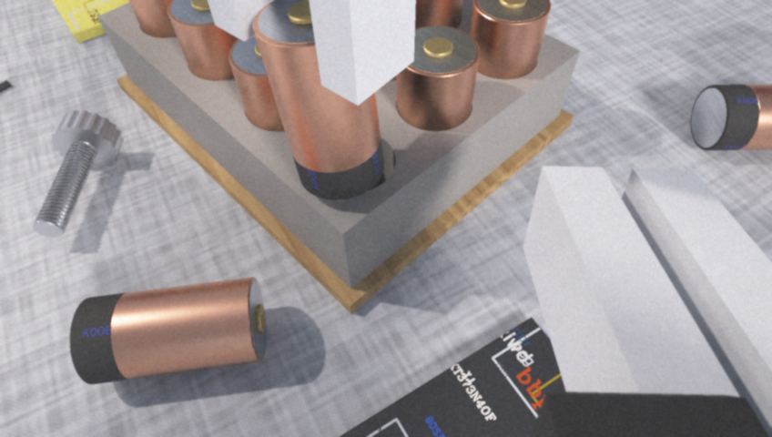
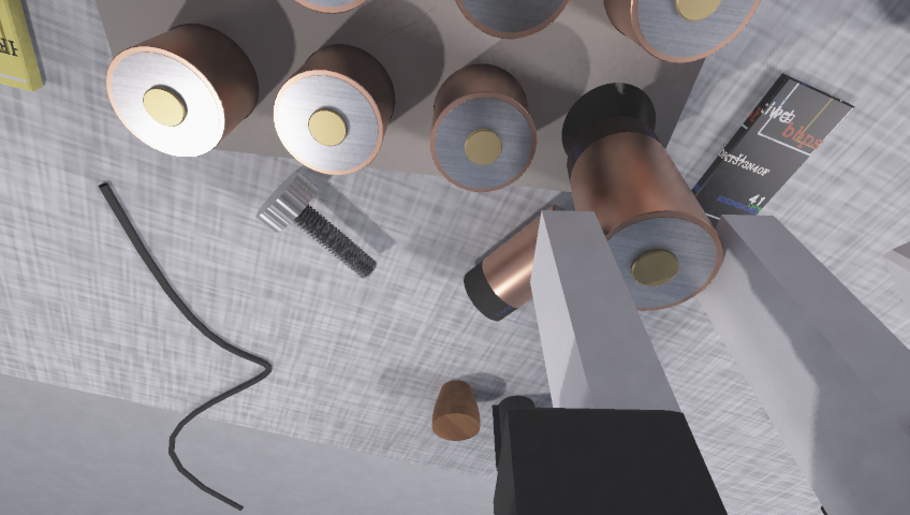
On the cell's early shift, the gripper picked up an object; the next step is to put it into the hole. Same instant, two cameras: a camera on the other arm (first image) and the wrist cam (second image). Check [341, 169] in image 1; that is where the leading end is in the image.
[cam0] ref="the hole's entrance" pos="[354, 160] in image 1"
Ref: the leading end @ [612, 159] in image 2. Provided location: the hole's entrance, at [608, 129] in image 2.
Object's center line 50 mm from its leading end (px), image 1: [308, 14]
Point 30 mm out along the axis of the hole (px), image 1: [346, 84]

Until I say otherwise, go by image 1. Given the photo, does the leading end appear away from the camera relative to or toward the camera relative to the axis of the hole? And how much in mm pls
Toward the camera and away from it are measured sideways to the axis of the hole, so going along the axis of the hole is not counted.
Toward, 6.4 mm

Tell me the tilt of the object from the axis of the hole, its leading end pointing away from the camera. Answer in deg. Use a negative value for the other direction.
-4

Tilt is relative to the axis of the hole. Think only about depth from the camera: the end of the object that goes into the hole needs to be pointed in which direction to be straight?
Away from the camera
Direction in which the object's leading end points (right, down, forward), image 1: [0.09, 0.64, 0.77]
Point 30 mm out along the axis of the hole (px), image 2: [640, 179]
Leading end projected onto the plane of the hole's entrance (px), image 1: [342, 177]

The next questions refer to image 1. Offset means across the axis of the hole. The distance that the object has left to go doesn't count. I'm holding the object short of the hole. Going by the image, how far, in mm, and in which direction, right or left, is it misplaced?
4.1 mm, left
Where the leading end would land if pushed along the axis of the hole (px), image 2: [609, 153]
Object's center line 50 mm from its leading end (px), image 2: [653, 266]

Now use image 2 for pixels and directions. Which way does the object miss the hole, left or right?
right

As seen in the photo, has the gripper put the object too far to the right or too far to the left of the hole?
It has put it too far to the right.
